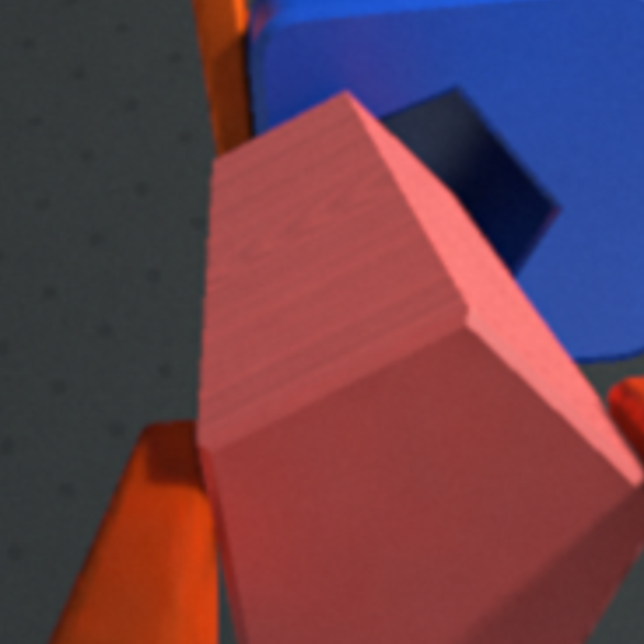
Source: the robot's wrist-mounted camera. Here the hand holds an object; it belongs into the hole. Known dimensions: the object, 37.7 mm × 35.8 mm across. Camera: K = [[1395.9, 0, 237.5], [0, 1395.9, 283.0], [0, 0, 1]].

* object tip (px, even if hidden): (325, 213)
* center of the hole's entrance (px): (421, 220)
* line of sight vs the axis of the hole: 17°
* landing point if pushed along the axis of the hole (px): (323, 204)
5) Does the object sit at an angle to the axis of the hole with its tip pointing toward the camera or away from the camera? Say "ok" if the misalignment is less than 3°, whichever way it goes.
ok
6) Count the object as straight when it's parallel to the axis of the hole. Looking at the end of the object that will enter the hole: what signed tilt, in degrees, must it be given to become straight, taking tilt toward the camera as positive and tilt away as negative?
2°
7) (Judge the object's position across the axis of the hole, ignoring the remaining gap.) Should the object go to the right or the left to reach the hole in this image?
The right
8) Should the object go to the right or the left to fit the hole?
It should go to the right.
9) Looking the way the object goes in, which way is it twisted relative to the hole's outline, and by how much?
Counterclockwise, 5°
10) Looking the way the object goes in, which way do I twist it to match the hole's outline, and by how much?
Clockwise, 5°
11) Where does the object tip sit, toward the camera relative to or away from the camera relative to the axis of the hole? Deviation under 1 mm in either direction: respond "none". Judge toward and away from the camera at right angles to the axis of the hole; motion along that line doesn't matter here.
toward
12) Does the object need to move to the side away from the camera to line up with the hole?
Yes
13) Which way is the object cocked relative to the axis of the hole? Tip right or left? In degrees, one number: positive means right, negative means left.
-1
